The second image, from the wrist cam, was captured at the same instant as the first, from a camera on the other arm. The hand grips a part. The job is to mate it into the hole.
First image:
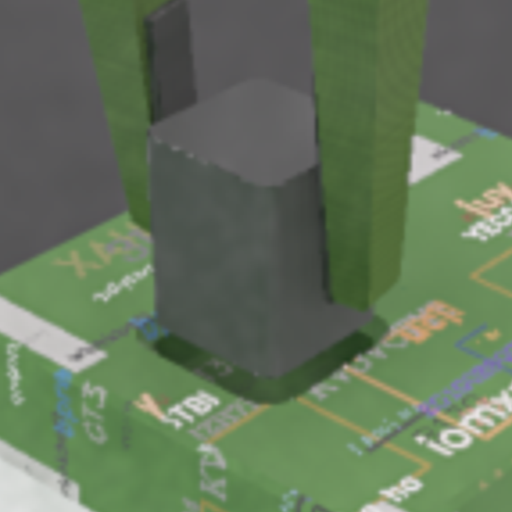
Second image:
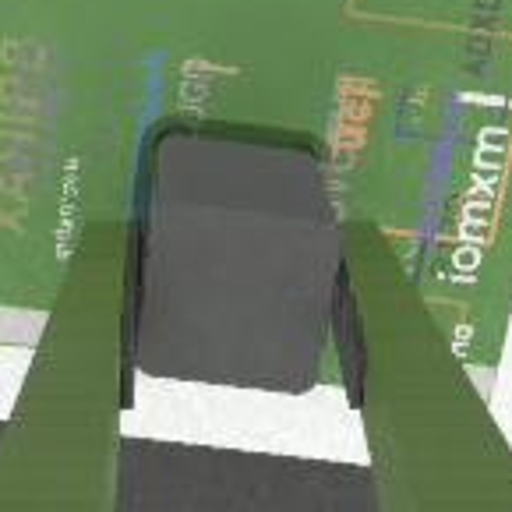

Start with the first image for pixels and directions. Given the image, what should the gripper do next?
It's lined up and straight, so guide it straight in.

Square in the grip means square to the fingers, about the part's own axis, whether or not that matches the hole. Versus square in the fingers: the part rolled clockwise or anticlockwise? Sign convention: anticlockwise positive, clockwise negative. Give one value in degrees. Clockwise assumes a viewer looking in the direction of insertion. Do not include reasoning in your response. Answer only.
-8
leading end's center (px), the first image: (265, 318)
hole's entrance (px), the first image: (264, 332)
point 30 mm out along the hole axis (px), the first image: (262, 121)
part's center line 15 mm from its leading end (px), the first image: (264, 215)
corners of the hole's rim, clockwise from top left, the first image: (142, 334), (258, 269), (383, 329), (269, 401)
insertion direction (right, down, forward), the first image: [-0.07, 0.81, 0.59]
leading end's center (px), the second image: (228, 219)
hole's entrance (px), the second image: (227, 215)
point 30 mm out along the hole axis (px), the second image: (238, 308)
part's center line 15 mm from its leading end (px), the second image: (233, 262)
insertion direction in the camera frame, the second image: [0.00, -0.29, 0.96]
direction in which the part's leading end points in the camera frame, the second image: [0.00, -0.29, 0.96]
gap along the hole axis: 2.0 mm
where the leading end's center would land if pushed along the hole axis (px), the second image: (228, 214)
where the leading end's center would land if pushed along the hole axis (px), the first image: (265, 331)
